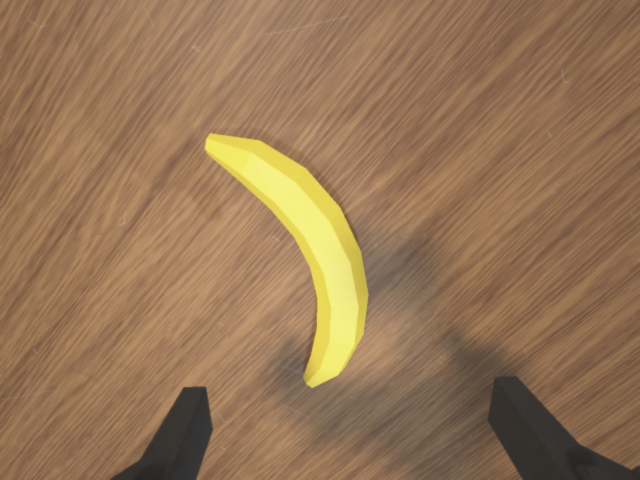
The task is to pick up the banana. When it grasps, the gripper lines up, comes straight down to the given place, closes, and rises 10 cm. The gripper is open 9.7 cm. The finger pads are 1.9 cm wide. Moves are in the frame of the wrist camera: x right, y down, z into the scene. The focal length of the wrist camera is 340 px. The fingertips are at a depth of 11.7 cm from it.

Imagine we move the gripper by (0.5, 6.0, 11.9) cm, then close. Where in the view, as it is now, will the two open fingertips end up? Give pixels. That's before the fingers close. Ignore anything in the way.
(271, 410) and (411, 405)

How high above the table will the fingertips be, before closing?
0.8 cm

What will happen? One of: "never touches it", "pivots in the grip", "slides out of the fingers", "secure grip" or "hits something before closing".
never touches it

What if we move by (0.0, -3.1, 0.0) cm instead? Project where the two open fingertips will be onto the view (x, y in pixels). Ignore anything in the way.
(209, 317) and (490, 308)

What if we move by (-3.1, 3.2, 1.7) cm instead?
(146, 469) and (391, 460)
